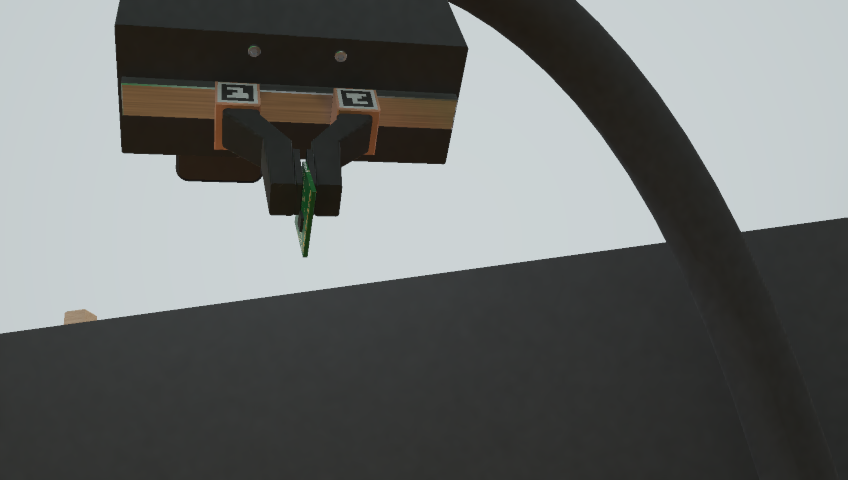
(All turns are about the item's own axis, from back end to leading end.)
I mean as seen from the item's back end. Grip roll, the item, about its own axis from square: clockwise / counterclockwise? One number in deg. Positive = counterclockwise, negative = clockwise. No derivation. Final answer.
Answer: 4
